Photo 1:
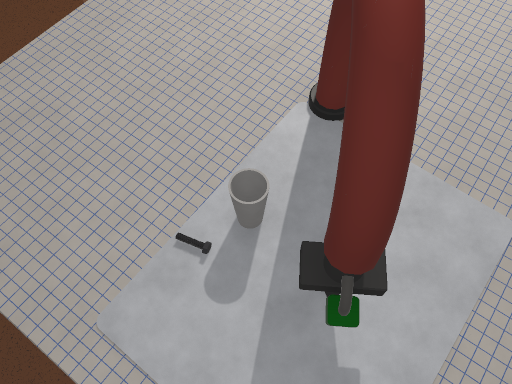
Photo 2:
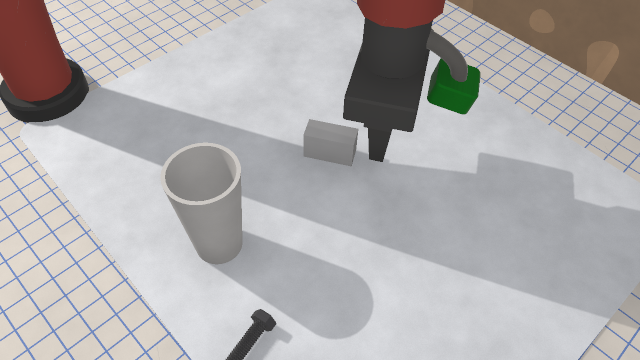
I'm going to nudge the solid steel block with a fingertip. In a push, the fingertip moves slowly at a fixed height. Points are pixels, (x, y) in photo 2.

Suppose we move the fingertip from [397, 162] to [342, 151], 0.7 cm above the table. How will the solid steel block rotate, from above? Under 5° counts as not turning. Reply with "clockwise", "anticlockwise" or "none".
none
